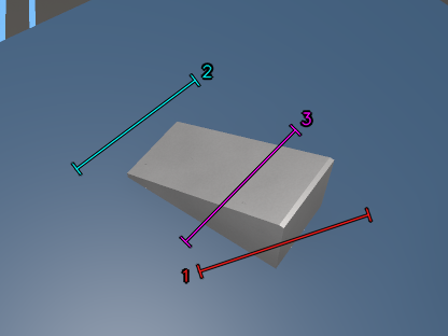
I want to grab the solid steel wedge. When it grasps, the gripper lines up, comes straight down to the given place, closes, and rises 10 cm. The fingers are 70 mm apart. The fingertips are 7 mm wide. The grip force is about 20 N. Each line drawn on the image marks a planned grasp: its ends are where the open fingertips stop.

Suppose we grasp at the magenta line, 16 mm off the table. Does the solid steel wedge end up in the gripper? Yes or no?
Yes
